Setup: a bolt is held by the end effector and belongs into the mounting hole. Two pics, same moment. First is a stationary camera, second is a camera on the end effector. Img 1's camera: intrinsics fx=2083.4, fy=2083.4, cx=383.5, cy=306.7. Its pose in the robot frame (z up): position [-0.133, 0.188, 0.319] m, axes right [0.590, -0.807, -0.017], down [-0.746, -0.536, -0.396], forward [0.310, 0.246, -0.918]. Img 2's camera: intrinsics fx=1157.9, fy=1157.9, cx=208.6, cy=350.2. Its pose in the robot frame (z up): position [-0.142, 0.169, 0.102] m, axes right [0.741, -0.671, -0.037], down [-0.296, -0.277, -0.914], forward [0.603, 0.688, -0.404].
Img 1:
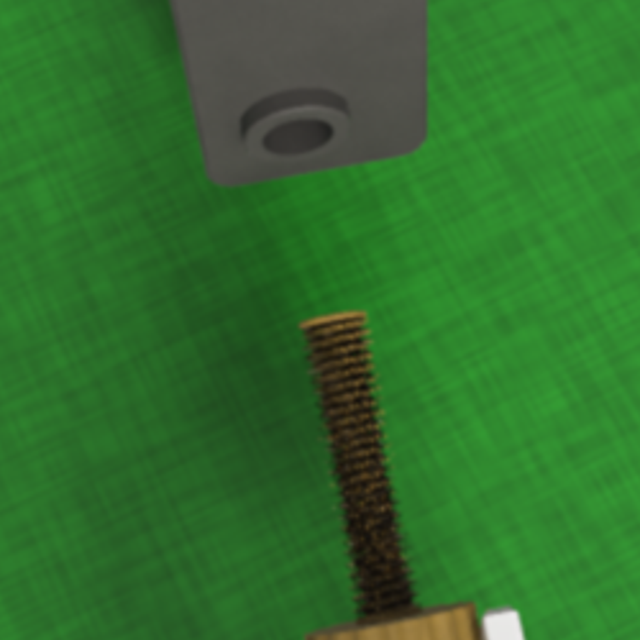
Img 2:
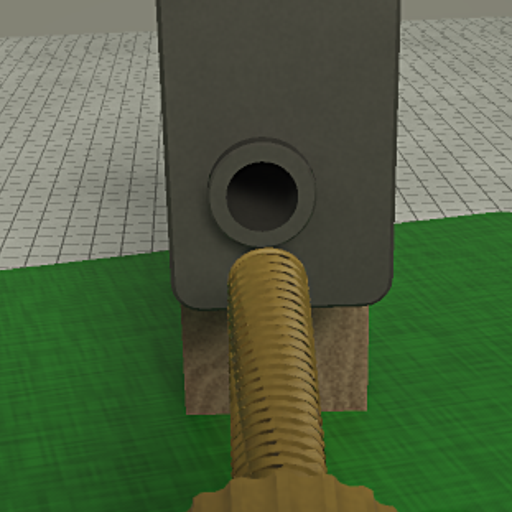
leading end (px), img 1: [331, 317]
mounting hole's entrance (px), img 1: [298, 137]
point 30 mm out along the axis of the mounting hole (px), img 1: [335, 326]
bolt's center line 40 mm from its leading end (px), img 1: [386, 601]
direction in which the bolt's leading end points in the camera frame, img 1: [-0.19, -0.98, 0.08]
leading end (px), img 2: [267, 277]
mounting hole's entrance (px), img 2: [262, 197]
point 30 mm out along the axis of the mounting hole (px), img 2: [268, 267]
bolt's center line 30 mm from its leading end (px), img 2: [278, 459]
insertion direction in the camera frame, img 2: [0.02, -0.40, 0.91]
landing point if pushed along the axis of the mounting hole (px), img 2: [261, 211]
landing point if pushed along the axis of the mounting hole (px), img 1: [297, 144]

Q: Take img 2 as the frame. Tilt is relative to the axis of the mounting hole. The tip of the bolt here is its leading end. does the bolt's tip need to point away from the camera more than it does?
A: yes

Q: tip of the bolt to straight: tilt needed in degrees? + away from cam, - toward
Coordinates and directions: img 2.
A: +18°

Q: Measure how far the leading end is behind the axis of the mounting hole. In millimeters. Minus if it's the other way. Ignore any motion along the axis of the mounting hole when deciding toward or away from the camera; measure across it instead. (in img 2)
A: 2.1

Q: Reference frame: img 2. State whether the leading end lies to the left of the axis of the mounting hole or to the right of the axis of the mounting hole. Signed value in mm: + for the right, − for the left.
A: -0.3

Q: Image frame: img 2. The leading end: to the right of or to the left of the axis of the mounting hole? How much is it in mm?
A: left, 0.3 mm
